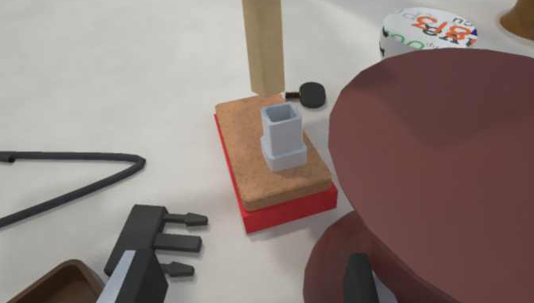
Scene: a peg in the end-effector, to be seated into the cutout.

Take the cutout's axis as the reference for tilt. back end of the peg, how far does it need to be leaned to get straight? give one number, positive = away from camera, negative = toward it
-9°

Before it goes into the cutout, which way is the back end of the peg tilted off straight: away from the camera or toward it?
The back end is tilted 9° away from the camera.

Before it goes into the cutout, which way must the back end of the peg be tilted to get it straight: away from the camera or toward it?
The back end must be tilted 9° toward the camera.

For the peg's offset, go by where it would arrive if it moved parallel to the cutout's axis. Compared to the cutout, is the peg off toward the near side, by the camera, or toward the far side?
Toward the far side, 5.3 mm.

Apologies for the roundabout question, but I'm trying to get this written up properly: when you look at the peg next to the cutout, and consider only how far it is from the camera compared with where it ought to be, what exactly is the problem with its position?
It's too far from the camera

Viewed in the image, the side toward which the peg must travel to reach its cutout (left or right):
Right

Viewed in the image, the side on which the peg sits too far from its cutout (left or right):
Left

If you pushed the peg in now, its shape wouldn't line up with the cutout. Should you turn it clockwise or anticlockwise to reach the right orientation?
Turn it clockwise.

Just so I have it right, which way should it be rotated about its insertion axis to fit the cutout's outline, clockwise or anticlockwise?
Clockwise
